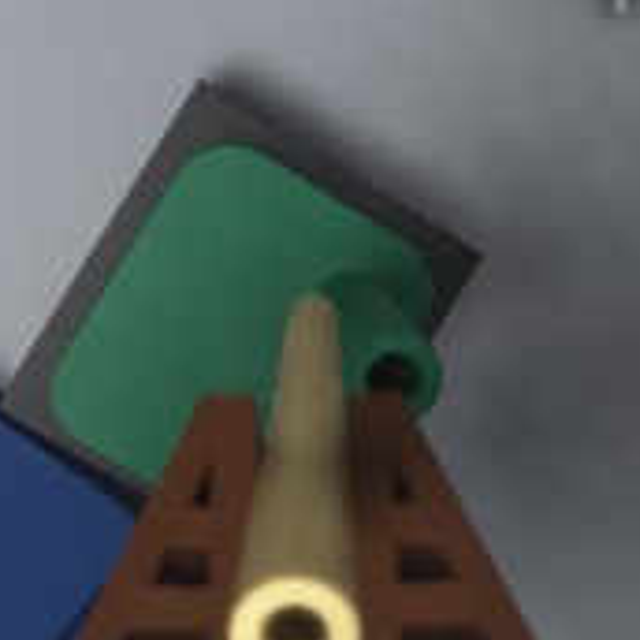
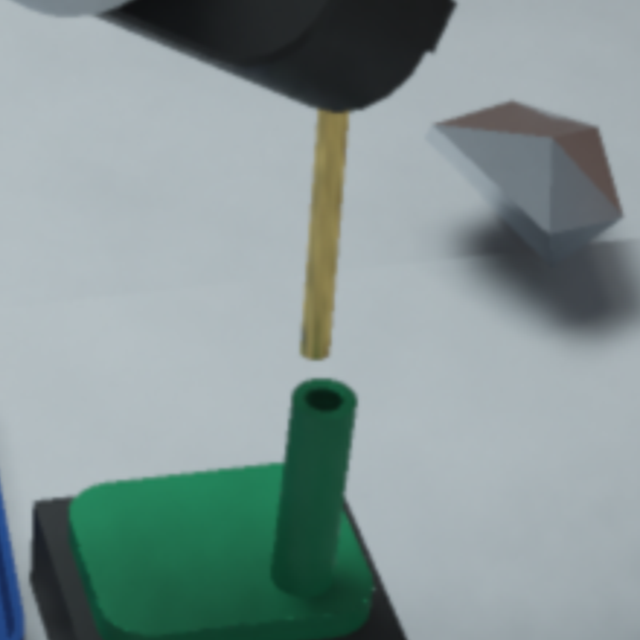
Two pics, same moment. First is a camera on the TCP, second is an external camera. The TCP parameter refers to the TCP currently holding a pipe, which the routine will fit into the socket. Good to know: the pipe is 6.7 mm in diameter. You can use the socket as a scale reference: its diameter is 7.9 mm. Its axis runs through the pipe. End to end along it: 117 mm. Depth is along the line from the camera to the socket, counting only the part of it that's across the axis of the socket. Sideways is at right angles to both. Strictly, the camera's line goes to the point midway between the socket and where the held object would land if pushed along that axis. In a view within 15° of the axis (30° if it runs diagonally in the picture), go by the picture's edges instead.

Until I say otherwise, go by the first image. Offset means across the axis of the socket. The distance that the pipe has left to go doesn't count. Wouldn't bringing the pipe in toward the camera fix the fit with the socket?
No

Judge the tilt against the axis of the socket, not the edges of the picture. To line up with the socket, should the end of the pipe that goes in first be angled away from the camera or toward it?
toward

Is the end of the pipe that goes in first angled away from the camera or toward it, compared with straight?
away

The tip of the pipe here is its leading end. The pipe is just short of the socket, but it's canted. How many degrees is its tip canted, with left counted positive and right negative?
-3°

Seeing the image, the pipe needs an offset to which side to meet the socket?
The right
